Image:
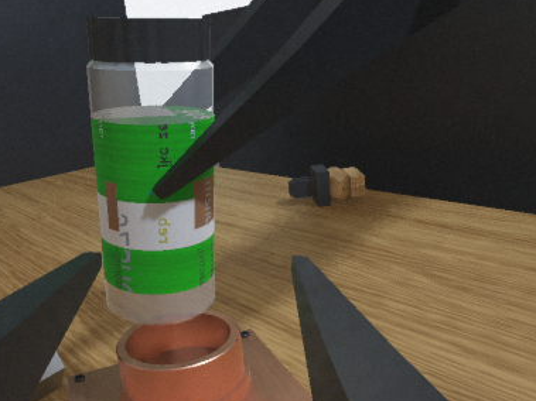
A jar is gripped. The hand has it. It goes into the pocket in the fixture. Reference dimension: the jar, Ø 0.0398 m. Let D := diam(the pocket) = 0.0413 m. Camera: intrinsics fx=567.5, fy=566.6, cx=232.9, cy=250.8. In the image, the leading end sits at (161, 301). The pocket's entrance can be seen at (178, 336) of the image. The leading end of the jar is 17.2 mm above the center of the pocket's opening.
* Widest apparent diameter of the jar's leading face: 96 px
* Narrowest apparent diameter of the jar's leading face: 44 px
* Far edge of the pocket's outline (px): (174, 314)
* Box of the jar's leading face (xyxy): [112, 280, 208, 325]
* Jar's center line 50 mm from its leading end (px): (155, 170)
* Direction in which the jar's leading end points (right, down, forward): [-0.01, 0.92, 0.38]
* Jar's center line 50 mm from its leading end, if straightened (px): (139, 169)
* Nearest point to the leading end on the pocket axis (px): (171, 296)
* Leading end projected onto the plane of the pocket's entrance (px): (168, 342)
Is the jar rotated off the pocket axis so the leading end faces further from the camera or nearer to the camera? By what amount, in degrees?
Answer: Further, 4.1 deg
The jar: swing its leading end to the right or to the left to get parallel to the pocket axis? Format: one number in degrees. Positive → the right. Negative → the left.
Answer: 6.2
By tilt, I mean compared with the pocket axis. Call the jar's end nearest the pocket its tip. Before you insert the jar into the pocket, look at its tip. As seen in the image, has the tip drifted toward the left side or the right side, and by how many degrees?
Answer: The left side, 6.2 degrees
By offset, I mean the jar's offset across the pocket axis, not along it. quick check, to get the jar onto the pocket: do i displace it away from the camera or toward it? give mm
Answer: away from the camera, 3 mm
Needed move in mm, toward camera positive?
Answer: -3 mm
